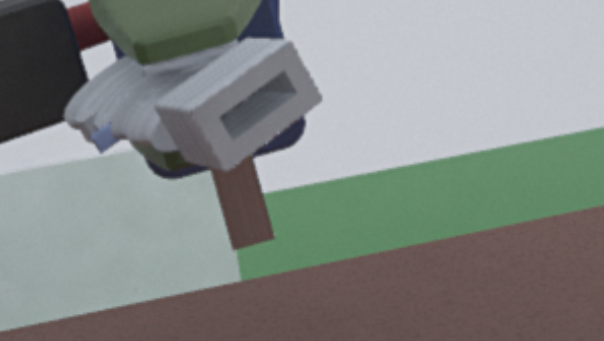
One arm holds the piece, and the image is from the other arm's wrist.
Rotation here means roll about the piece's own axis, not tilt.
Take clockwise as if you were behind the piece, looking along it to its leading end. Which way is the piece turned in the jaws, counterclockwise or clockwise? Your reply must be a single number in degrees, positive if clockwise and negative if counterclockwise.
16
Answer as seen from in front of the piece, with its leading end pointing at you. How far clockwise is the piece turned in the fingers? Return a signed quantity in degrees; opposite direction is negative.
-16
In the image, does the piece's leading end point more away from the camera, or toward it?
toward
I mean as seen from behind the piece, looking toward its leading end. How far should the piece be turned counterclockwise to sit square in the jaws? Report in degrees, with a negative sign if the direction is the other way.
16
